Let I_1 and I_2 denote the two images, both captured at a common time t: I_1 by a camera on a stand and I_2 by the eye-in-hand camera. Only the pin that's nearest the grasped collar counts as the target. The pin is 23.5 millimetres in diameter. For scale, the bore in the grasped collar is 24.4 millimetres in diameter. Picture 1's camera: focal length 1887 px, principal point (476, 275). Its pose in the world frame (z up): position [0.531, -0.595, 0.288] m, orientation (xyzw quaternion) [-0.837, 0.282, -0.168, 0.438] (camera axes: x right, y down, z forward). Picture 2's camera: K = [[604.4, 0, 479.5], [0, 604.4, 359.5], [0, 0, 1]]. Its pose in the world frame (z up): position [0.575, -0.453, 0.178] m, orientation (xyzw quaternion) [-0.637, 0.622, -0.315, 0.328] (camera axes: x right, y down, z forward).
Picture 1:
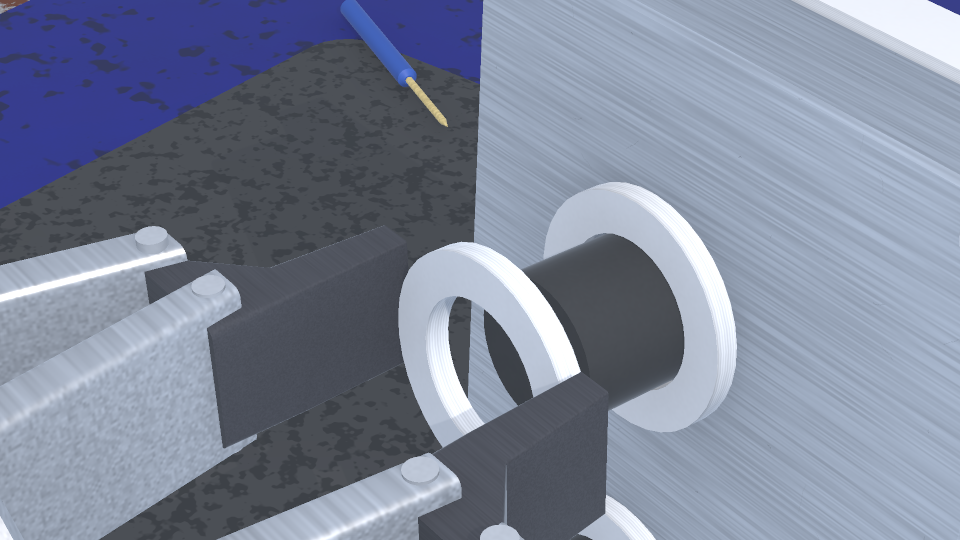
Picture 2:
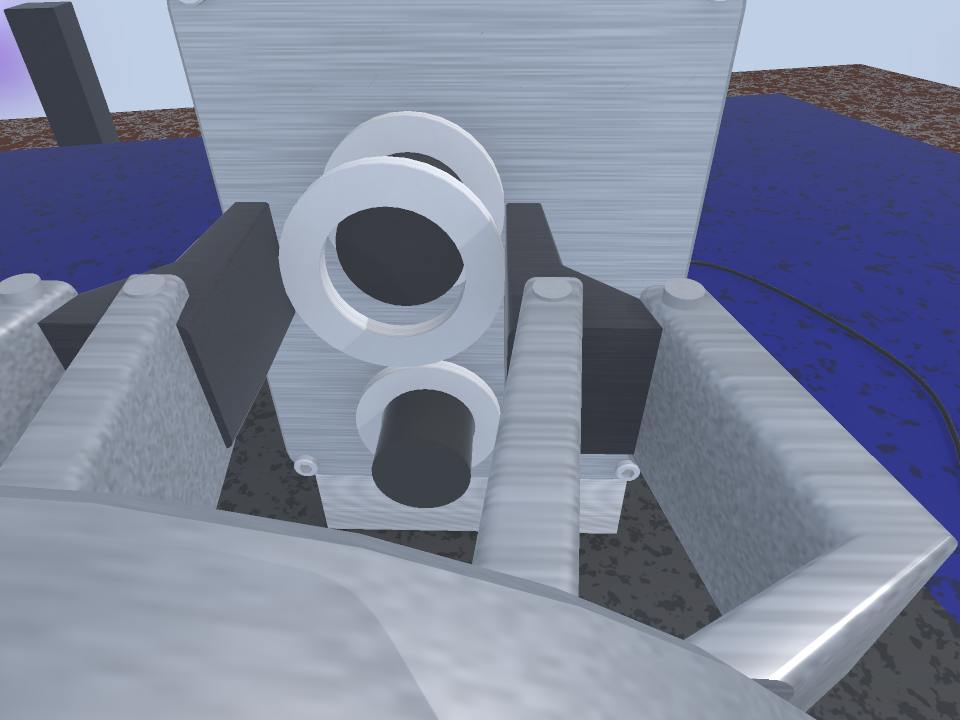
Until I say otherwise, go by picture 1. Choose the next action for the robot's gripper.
It's lined up and straight, so push it straight on.
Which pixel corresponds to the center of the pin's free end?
(535, 353)
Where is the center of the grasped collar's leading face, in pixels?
(501, 368)
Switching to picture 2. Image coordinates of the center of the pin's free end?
(400, 249)
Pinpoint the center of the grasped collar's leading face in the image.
(396, 265)
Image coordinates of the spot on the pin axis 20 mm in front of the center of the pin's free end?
(383, 306)
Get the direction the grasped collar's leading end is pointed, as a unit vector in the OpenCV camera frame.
[0.03, -0.59, 0.81]
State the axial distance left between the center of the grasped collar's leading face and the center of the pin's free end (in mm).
6
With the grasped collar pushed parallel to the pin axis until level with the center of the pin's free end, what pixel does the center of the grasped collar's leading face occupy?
(400, 249)
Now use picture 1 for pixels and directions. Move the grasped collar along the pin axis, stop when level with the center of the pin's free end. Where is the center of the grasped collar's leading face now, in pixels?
(535, 353)
